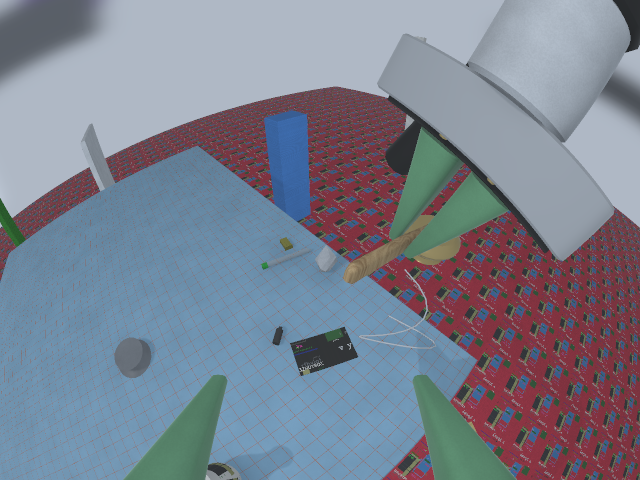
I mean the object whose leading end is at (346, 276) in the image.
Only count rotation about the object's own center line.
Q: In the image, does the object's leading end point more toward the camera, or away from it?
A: Toward
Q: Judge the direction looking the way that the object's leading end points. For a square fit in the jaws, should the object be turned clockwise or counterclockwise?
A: Counterclockwise
